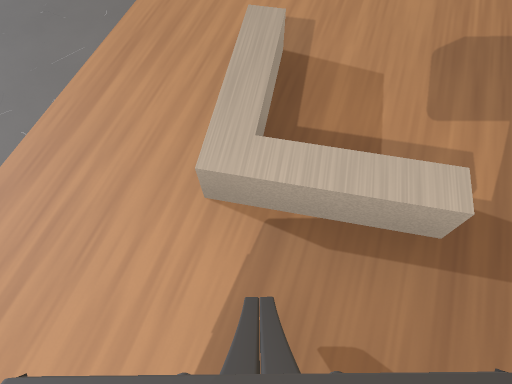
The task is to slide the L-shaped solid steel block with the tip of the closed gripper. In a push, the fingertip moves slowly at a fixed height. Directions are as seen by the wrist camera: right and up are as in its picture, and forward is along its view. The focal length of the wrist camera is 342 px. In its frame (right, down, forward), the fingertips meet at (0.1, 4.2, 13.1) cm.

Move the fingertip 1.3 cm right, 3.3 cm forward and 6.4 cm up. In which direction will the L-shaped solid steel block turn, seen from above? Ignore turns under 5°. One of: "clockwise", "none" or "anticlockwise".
none

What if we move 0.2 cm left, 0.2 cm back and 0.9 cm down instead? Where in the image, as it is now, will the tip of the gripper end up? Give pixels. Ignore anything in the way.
(255, 327)

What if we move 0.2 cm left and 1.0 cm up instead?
(255, 274)
